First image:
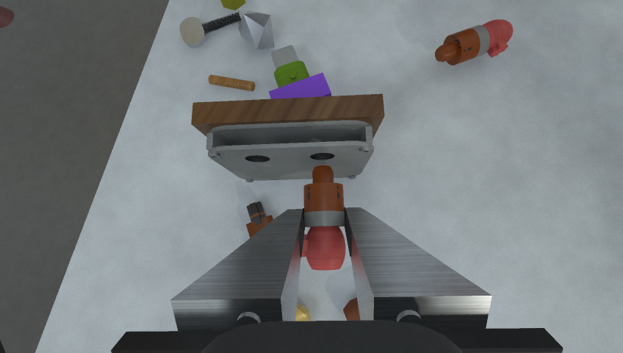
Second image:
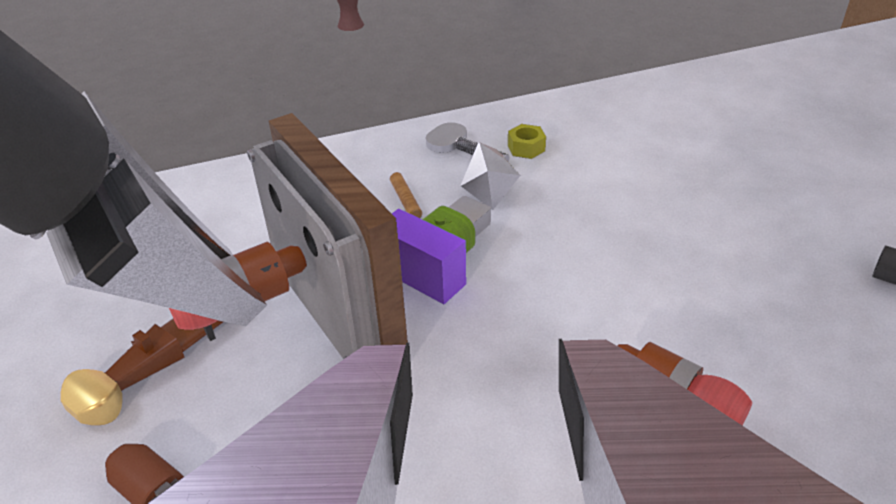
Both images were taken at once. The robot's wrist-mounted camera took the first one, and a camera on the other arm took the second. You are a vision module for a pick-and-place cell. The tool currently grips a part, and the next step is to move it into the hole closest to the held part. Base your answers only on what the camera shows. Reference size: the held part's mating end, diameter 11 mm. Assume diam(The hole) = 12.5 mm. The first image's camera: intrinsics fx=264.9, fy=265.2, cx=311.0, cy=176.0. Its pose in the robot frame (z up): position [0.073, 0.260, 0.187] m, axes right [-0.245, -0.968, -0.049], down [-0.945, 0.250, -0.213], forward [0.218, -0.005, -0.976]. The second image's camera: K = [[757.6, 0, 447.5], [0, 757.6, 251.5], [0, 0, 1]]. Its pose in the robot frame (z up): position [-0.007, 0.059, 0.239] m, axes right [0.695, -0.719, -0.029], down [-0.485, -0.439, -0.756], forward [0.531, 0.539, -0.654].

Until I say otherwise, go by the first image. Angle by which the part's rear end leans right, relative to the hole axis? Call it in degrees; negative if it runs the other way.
0
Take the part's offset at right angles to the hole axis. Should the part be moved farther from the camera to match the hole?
No
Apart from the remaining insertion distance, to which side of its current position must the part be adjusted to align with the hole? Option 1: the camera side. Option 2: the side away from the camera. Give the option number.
1
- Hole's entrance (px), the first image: (322, 156)
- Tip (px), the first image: (322, 167)
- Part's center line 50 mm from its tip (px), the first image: (326, 267)
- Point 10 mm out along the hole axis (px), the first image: (323, 175)
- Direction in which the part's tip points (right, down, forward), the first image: [-0.02, -0.98, 0.21]
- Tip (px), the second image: (301, 256)
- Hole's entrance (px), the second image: (310, 241)
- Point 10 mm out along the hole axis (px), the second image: (285, 251)
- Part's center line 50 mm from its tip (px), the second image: (171, 310)
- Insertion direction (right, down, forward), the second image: [0.84, -0.38, 0.40]
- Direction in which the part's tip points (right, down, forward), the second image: [0.84, -0.38, 0.40]
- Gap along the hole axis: 4 mm
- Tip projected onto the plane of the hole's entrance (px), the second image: (312, 252)
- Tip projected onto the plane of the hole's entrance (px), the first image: (322, 159)
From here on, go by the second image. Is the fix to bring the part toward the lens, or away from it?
Toward the lens, 4 mm.
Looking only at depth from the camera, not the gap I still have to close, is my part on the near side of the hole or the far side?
It's on the far side.
